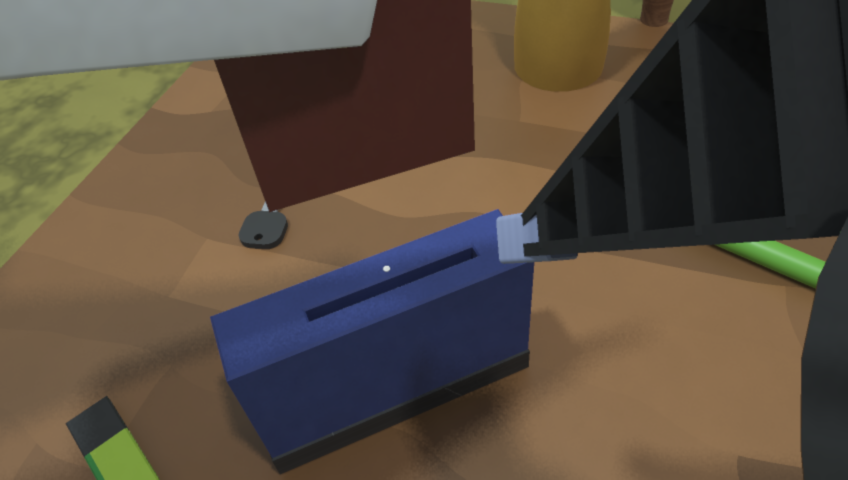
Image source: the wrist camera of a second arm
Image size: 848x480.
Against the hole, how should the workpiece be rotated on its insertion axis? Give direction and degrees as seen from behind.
Anticlockwise 4°
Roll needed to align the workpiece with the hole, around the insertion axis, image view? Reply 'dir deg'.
ccw 4
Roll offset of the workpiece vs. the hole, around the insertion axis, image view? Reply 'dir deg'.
cw 4
